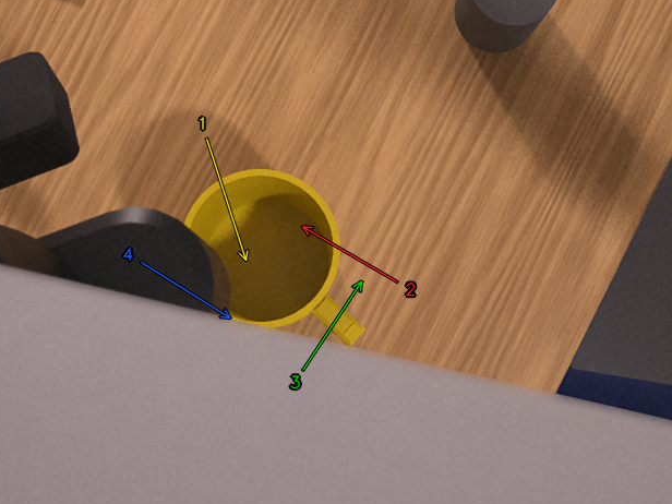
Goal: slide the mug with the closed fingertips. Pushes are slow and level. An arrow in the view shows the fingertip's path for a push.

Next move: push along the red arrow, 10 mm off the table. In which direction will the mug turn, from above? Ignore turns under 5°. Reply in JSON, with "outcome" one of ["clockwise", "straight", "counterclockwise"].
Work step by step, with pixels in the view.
The push goes from [397, 281] to [303, 226].
In the view, it goes mostly left.
The center of mass is at [272, 263].
The push's line passes above the center of mass.
Pushing left, above the center of mass, turns it counterclockwise.
Answer: {"outcome": "counterclockwise"}
